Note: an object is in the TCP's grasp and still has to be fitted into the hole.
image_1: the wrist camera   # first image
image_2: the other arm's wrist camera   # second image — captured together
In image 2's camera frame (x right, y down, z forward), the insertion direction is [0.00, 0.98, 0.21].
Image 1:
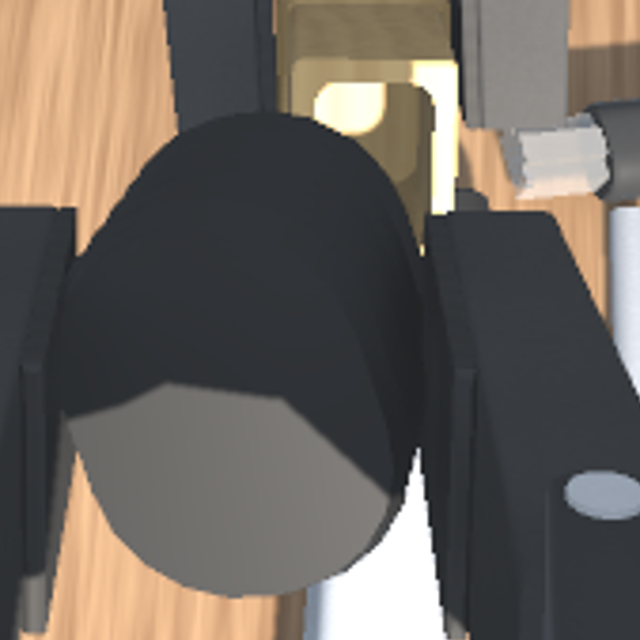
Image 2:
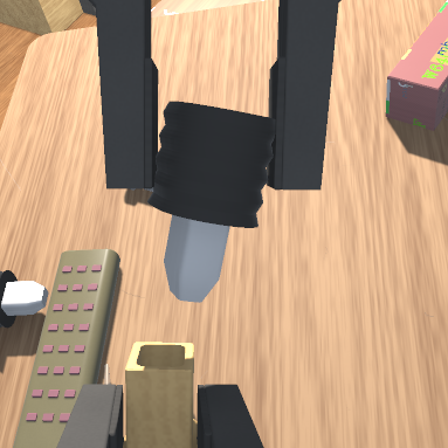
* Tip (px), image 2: [185, 296]
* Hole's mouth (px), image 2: [161, 355]
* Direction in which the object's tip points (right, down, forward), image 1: [0.19, -0.18, 0.97]
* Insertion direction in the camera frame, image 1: [0.01, -0.19, 0.98]
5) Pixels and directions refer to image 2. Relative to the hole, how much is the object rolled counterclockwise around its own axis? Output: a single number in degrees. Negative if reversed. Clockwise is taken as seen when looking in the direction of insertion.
19
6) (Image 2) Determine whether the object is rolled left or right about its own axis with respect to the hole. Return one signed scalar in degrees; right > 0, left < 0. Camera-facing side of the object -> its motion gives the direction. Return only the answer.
19
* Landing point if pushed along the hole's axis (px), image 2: [184, 357]
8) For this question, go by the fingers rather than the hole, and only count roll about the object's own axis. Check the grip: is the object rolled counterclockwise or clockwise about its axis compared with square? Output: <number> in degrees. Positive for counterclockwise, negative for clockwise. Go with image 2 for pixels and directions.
19
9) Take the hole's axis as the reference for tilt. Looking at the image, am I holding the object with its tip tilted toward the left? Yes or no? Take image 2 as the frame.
Yes
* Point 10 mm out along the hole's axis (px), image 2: [161, 317]
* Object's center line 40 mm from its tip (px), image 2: [216, 136]
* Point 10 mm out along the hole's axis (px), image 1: [378, 201]
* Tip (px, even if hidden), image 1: [317, 206]
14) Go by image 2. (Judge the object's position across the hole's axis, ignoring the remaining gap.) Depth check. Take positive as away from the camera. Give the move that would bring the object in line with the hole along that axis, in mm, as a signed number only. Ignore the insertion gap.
+2.0
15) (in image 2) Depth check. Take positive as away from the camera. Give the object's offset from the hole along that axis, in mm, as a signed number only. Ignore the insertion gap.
-2.0
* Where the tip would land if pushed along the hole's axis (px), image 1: [313, 150]
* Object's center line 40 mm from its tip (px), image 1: [237, 381]
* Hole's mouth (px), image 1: [373, 167]
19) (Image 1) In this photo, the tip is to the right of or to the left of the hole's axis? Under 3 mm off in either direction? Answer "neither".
Left
